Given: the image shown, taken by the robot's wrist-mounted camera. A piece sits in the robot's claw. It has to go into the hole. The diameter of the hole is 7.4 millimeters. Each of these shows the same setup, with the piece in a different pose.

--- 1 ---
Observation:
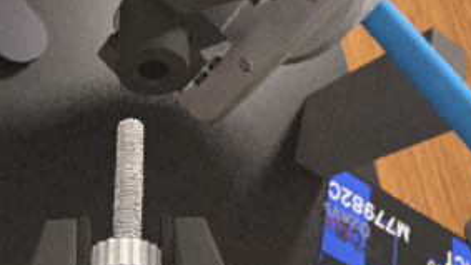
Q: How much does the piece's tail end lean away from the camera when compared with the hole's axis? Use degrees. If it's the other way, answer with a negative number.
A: 2
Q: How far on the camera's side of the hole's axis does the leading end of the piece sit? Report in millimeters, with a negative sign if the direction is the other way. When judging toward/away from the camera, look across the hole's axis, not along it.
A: 1
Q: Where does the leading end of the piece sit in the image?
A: (130, 126)
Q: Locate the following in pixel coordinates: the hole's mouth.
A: (153, 73)

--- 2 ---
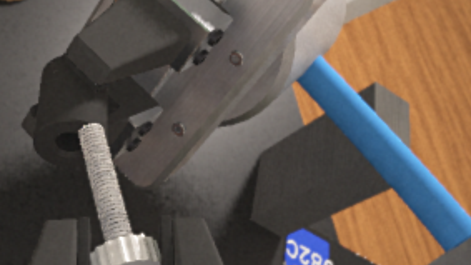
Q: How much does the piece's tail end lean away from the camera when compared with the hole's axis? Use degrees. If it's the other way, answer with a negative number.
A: 4
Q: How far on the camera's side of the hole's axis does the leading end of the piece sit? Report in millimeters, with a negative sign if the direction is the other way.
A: 12
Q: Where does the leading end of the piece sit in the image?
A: (90, 131)
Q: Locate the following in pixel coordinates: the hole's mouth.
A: (70, 145)

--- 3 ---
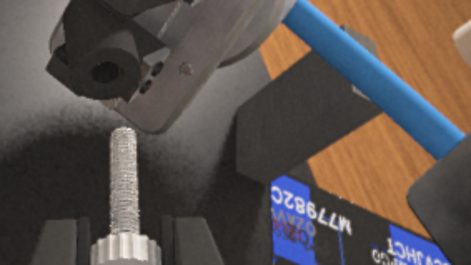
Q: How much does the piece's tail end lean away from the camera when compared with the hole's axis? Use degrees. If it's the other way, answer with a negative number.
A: -1
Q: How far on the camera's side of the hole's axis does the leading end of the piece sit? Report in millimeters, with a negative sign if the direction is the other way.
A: -1
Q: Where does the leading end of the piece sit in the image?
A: (123, 135)
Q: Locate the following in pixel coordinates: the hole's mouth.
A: (106, 75)

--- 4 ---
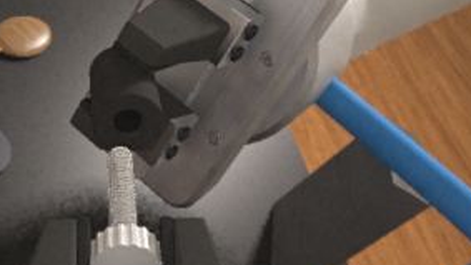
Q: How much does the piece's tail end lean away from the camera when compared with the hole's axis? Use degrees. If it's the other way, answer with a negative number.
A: -4
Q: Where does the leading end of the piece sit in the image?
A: (119, 156)
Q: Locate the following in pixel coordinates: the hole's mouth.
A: (127, 124)

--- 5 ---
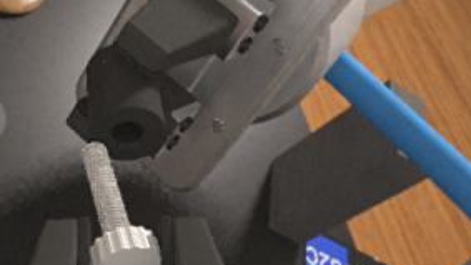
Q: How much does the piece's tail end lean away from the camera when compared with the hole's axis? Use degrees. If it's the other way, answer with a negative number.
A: -6
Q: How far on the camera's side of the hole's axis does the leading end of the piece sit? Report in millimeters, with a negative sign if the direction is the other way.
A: -2
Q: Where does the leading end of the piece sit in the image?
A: (94, 151)
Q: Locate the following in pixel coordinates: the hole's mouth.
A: (127, 135)

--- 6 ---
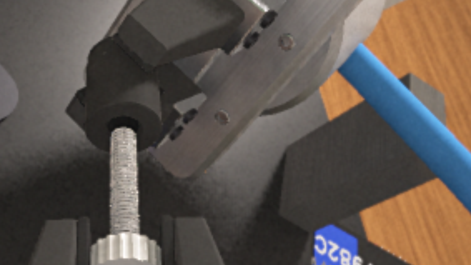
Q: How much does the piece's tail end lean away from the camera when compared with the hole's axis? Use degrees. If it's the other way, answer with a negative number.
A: 0
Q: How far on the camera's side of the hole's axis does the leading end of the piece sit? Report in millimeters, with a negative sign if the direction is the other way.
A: 0
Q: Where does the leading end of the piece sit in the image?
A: (123, 135)
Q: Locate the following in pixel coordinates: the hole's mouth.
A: (123, 130)

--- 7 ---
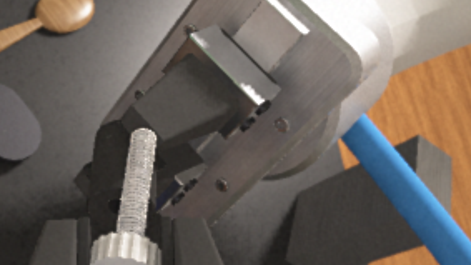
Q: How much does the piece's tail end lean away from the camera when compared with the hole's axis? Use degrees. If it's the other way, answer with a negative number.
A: 0
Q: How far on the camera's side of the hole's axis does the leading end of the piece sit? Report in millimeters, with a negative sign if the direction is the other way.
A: 30
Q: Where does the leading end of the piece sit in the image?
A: (143, 136)
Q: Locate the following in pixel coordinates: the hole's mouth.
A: (120, 209)

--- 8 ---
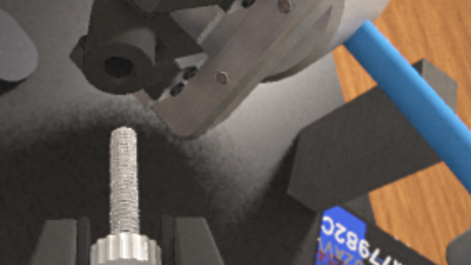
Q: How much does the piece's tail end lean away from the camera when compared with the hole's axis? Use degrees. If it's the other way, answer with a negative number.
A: -1
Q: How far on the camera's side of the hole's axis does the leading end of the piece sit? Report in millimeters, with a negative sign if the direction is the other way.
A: -3
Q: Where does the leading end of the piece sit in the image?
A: (123, 135)
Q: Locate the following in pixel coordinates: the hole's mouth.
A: (117, 70)
